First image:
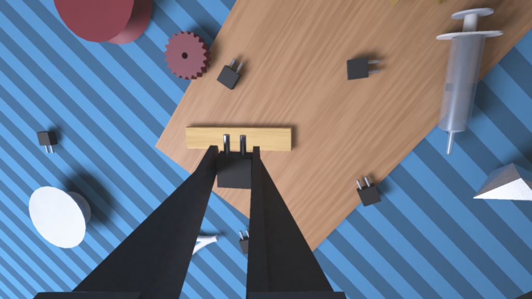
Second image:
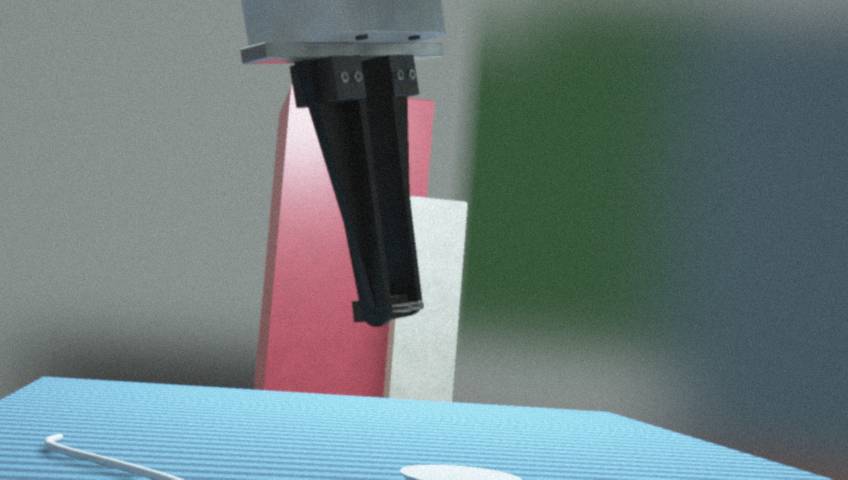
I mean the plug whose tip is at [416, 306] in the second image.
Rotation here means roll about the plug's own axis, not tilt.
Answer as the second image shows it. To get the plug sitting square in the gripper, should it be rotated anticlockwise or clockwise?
Anticlockwise

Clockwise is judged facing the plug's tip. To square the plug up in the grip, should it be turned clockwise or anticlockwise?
Anticlockwise

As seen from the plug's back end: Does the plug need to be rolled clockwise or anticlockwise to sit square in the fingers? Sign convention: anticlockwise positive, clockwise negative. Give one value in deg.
-5
